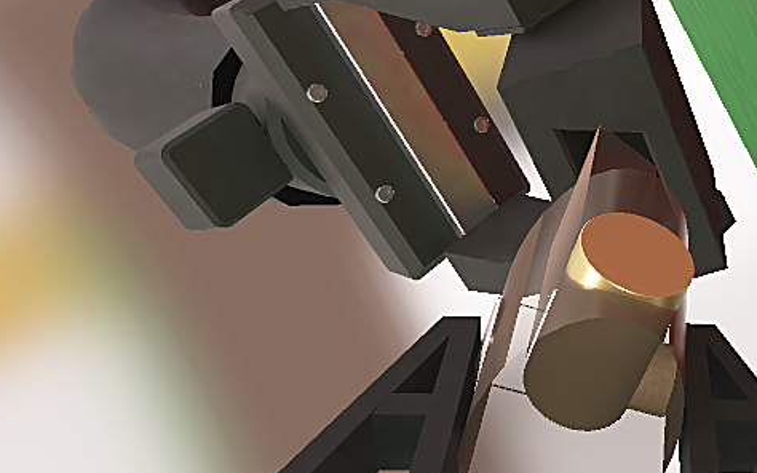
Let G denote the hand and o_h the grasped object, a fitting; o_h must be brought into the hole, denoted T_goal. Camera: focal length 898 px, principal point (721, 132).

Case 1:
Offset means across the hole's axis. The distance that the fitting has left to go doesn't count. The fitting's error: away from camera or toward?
Toward the camera.
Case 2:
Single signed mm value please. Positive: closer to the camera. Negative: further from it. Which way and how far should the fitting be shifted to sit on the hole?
-6.8
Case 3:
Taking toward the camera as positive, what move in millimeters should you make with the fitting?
-6.8 mm
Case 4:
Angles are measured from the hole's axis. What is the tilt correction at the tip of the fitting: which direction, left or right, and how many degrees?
Left, 4°
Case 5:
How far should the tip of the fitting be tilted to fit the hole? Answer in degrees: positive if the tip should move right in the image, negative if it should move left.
-4°
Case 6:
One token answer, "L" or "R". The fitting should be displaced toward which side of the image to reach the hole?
R
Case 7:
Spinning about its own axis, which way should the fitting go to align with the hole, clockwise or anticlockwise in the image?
It should go anticlockwise.
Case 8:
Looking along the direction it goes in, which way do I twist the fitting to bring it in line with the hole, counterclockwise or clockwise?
Twist it 39° counterclockwise.
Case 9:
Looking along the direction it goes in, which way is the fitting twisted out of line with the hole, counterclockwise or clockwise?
It's twisted 39° clockwise out of line.
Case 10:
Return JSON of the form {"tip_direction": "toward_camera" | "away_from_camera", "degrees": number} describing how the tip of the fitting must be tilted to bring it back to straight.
{"tip_direction": "away_from_camera", "degrees": 2}
